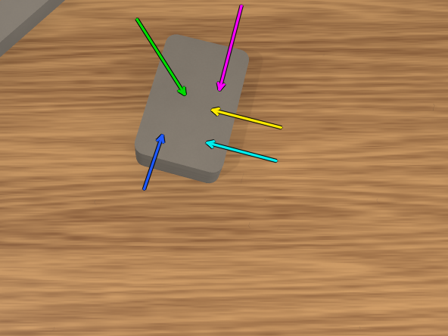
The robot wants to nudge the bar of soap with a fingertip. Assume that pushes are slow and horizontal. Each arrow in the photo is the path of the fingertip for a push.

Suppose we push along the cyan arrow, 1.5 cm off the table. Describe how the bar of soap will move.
It slides, and turns clockwise by about 30° (seen from above).
